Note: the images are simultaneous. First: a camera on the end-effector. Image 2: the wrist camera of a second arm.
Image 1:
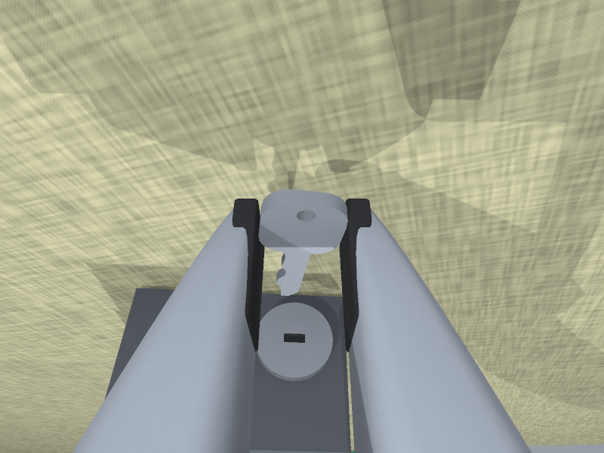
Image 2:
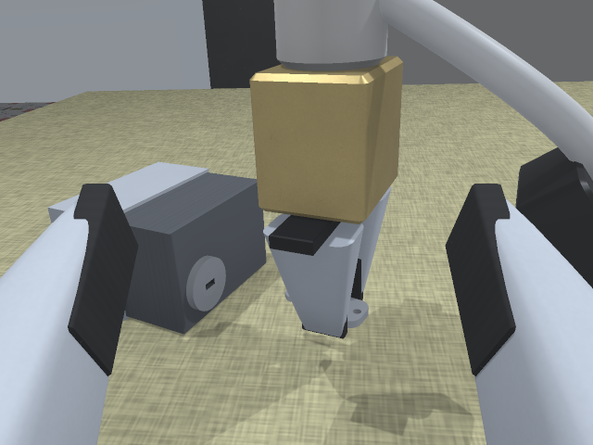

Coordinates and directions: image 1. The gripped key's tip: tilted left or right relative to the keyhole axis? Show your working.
Tip at (284, 291)
30 mm back along its center line: (299, 234)
If it were straight, that would be at (288, 232)
The difference has a component of 11.5 px right
At about 4.29 px/mm, that's 11.5 / 4.29 = 2.7 mm
Its rear end leans asin(2.7 / 30) = 5° that way, so its tip points left
Final answer: Left

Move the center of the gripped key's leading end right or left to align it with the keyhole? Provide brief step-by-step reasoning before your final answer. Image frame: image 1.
Tip at (284, 291), keyhole at (294, 338)
Gap along the axis ≈ 44.1 mm
Pushed straight in, it lands at (281, 343)
Its miss has a component of 12.4 px left
Scale that way ≈ 2.61 px/mm
Offset = 12.4 / 2.61 = 4.8 mm
Final answer: Right

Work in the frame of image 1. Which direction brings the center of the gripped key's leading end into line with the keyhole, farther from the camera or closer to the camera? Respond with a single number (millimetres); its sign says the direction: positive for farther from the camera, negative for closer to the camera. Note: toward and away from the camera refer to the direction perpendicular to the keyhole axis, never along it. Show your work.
Image 1: tip at (284, 291), keyhole at (294, 338)
Image 2: tip at (286, 293), keyhole at (210, 284)
Let g be the gap along the axis, d the offset away from image 1's camera, and s the offset to the right in image 1
s ≈ -4.8 mm
In image 1 it looks 12.6 mm out along the axis: 0.35 g + 0.94 d + 0.04 s = 12.6
In image 2 it looks 38.2 mm out along the axis: 0.84 g + 0.3 d - 0.46 s = 38.2
Solving: g = 43.8 mm, d = -2.7 mm
Final answer: +2.7
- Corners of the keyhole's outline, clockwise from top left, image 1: (284, 333), (305, 334), (304, 342), (283, 342)
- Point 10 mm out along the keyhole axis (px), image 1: (295, 328)
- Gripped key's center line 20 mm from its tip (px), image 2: (320, 303)
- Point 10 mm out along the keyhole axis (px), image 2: (225, 288)
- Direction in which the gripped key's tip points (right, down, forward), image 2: [-0.84, -0.18, 0.51]
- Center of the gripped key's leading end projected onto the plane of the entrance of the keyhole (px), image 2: (215, 275)
